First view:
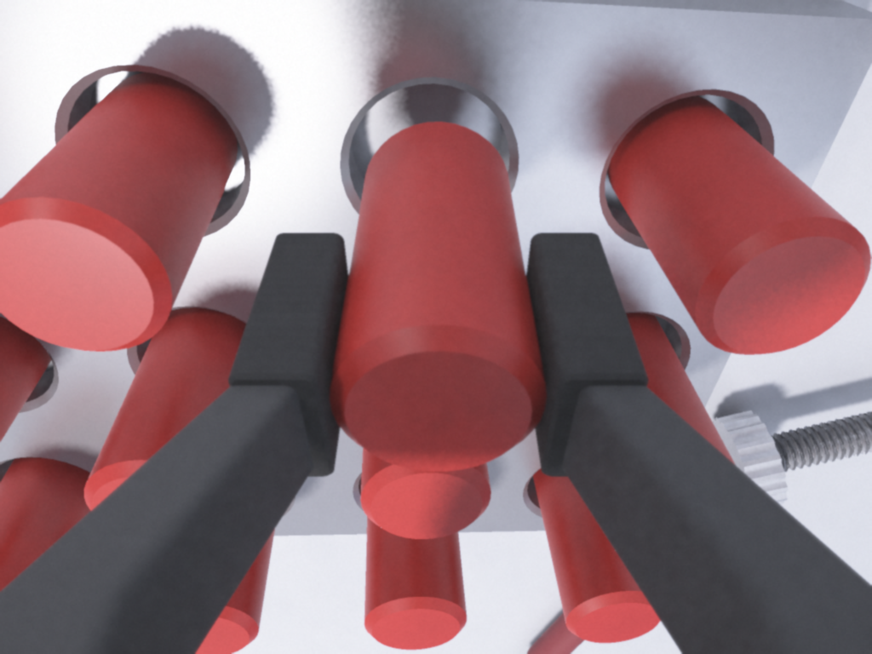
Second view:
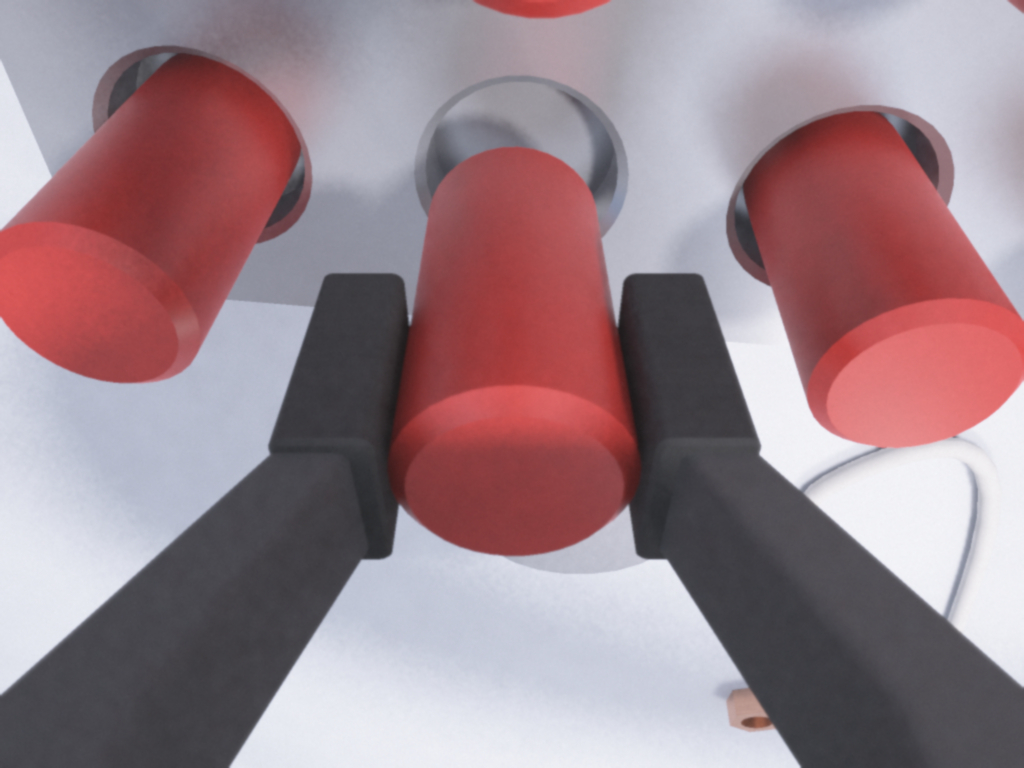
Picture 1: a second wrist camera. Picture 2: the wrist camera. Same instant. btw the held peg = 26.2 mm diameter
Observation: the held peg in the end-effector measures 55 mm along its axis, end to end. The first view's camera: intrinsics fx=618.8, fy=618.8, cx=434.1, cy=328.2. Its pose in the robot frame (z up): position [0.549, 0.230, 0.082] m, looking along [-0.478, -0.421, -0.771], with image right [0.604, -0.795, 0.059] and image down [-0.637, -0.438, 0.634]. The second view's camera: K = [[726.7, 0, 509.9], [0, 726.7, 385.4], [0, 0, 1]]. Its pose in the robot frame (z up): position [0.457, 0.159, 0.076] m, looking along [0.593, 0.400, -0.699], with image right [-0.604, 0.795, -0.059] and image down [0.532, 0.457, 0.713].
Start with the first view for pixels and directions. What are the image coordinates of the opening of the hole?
[430, 169]
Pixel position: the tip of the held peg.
[436, 185]
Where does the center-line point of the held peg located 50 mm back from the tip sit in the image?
[437, 388]
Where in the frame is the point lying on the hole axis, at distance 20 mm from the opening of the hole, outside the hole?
[436, 219]
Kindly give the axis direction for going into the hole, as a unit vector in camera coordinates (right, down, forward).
[-0.06, -0.63, 0.77]
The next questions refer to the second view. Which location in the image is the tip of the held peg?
[512, 221]
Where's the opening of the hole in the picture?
[520, 182]
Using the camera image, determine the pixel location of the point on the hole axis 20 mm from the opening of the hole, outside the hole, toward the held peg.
[513, 253]
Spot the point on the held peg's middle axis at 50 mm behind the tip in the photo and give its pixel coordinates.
[514, 459]
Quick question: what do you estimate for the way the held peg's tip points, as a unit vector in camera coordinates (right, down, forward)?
[0.00, -0.68, 0.74]
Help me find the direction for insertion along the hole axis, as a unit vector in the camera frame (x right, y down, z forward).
[0.06, -0.71, 0.70]
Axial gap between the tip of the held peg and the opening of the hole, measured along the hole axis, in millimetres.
9.6 mm
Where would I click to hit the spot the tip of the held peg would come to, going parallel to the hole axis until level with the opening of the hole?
[516, 189]
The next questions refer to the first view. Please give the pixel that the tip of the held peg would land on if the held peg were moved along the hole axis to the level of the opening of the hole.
[433, 163]
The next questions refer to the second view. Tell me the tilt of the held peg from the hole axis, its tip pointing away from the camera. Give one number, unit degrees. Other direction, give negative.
3
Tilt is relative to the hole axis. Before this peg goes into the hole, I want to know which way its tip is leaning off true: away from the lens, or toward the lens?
Away from the lens
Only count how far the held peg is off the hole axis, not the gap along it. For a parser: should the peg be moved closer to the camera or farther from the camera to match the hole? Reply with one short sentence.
It should be moved closer to the camera.
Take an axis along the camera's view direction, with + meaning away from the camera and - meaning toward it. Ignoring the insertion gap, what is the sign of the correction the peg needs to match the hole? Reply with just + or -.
-
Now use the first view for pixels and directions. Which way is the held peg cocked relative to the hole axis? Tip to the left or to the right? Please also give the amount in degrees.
Right, 4°
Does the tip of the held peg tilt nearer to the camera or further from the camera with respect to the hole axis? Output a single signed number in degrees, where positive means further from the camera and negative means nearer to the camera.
-3
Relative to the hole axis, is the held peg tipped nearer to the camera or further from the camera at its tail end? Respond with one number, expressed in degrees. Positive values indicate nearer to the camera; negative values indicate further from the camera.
-3
